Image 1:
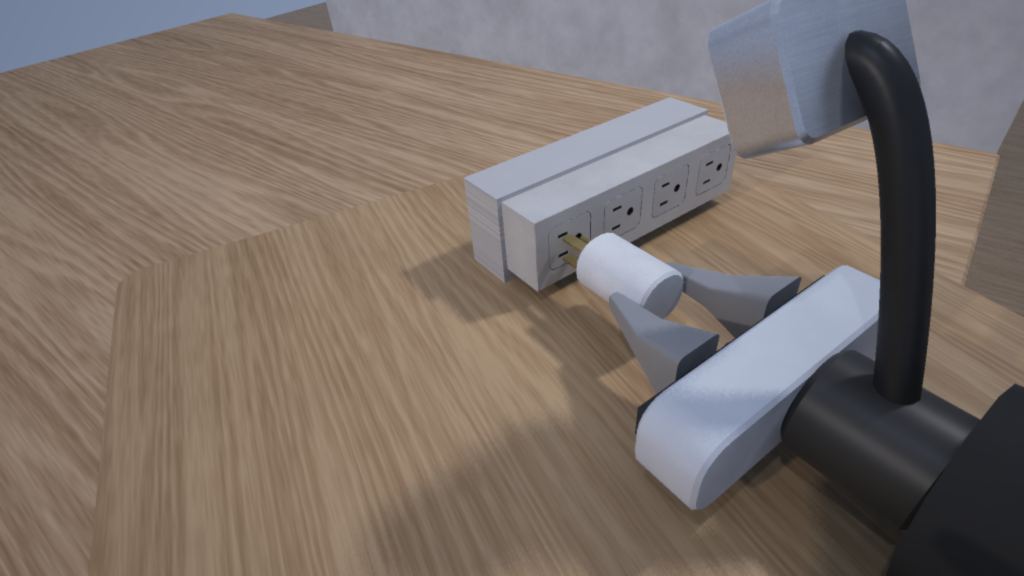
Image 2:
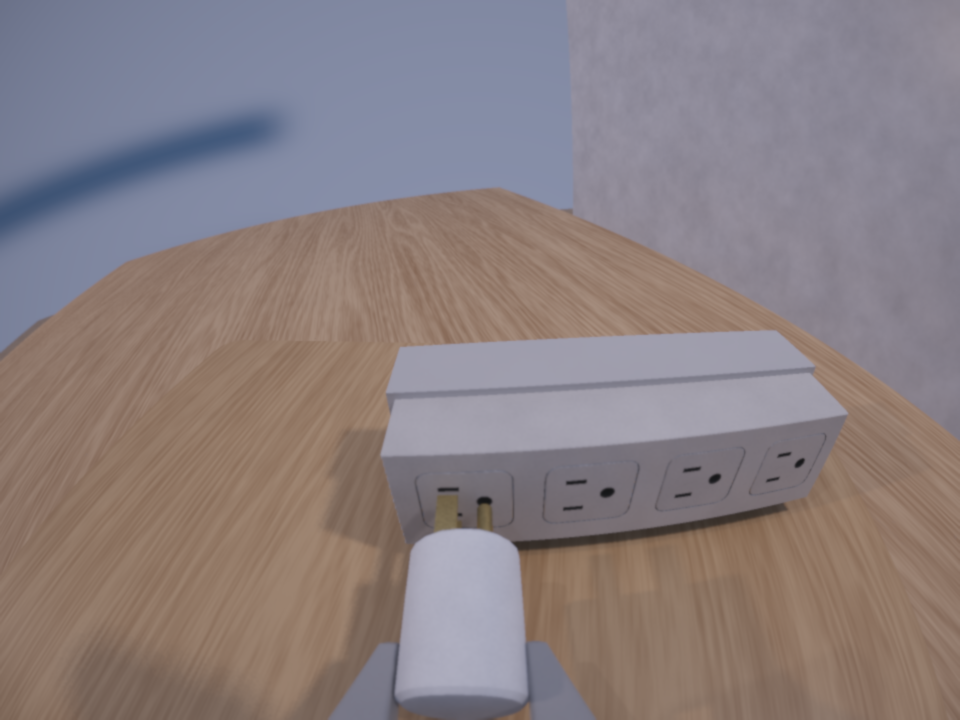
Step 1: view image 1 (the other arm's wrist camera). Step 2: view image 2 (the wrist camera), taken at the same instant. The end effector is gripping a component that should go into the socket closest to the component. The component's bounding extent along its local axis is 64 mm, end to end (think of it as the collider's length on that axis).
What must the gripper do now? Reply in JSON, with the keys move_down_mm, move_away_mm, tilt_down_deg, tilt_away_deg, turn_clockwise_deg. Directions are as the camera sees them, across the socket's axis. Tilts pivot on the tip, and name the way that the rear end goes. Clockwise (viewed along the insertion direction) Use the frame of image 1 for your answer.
{"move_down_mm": 0.0, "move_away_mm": 0.0, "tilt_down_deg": 0, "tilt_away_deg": 0, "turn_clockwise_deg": 0}
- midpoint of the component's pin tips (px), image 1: (573, 243)
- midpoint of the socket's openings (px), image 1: (570, 241)
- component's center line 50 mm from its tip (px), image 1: (641, 286)
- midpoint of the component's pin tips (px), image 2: (465, 508)
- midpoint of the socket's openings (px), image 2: (466, 502)
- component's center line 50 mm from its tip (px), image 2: (462, 656)
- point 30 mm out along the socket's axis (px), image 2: (464, 581)
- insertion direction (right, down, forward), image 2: [0.00, -0.51, 0.86]
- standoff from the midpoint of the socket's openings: 2.6 mm
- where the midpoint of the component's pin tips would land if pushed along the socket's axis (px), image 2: (466, 502)
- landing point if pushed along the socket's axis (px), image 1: (570, 241)
